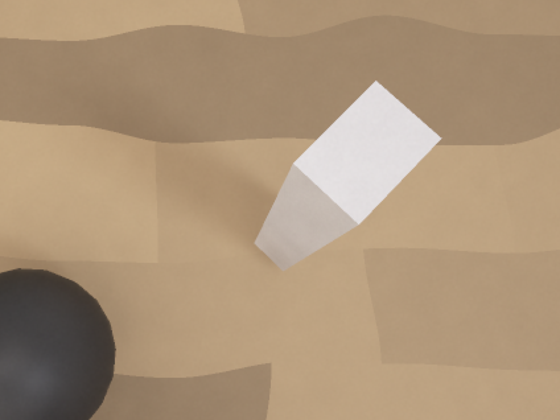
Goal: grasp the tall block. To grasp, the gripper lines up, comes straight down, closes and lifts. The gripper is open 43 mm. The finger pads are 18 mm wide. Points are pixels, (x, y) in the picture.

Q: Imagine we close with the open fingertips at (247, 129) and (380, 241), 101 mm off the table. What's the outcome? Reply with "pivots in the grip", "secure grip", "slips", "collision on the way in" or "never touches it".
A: secure grip
